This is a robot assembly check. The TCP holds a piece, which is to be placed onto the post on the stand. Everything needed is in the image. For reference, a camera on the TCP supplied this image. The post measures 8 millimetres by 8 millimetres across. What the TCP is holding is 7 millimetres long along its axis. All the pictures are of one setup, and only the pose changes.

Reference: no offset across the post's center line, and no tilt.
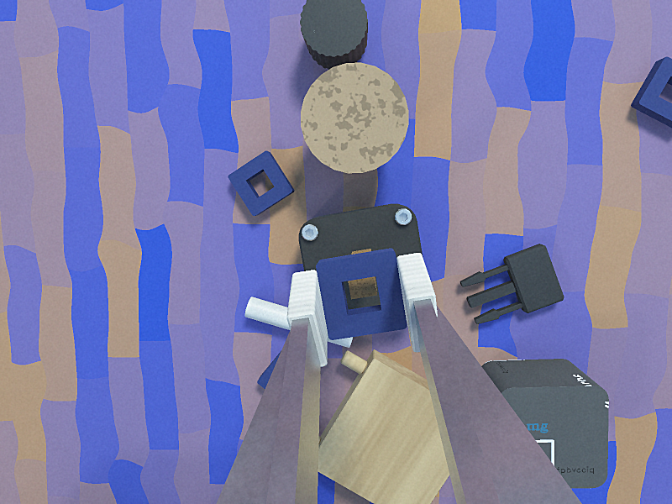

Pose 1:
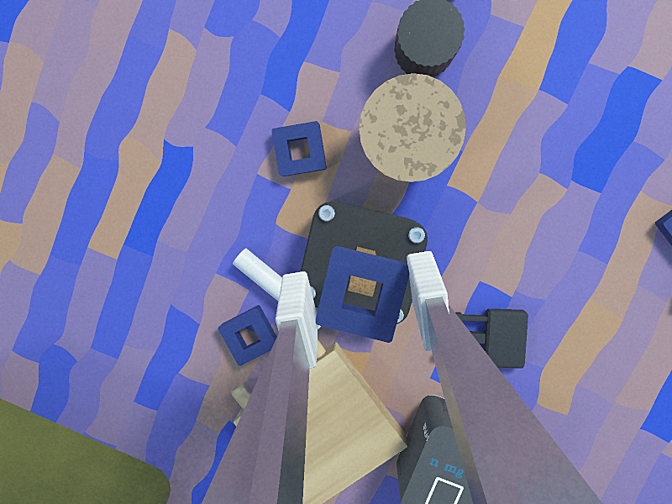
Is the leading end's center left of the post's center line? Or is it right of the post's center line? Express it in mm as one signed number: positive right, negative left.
0

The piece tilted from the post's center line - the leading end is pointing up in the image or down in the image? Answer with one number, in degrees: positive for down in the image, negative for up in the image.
0

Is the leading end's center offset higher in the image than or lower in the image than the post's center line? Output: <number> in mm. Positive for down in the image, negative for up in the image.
0

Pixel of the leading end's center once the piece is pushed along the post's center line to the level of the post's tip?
(362, 281)

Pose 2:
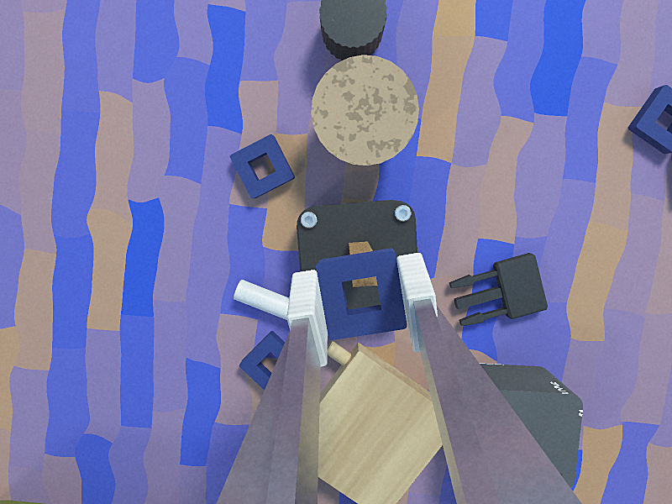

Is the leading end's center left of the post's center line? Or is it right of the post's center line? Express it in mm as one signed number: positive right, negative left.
-1

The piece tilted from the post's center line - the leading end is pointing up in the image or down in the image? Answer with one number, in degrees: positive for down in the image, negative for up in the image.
0

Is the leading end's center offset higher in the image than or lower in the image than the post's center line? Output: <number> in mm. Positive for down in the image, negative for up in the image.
3

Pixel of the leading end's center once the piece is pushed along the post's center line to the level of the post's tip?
(360, 283)
